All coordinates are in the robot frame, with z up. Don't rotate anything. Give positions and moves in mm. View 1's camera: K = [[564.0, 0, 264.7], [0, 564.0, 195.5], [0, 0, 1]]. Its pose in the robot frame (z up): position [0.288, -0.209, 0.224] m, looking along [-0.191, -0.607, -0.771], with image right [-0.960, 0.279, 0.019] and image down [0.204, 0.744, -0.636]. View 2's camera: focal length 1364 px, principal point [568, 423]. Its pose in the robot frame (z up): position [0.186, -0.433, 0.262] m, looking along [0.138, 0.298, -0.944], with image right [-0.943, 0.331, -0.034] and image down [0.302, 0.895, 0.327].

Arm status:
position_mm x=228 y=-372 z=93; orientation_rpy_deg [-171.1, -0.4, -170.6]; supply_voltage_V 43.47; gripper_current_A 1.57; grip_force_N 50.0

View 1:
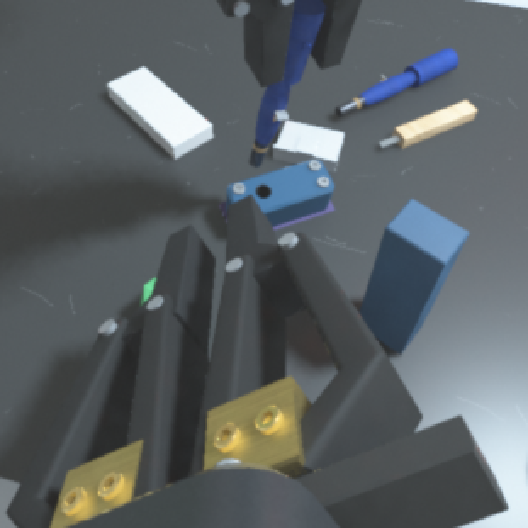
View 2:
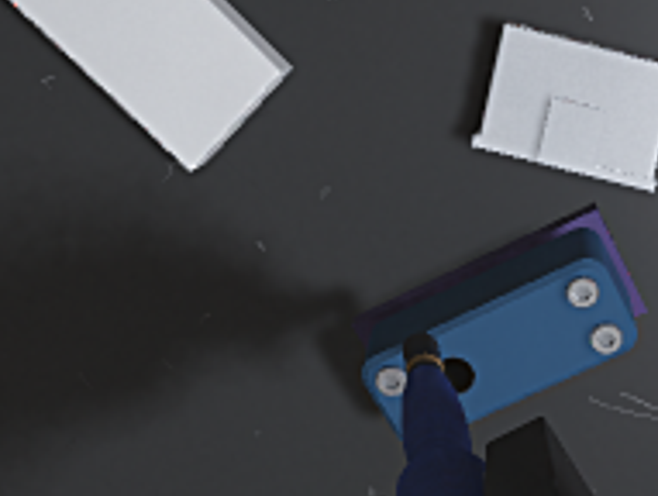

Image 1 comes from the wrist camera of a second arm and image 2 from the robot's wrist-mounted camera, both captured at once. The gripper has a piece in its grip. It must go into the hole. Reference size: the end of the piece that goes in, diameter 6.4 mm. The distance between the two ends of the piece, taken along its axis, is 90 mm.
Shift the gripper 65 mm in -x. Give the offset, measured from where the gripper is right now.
x=-65 y=0 z=0
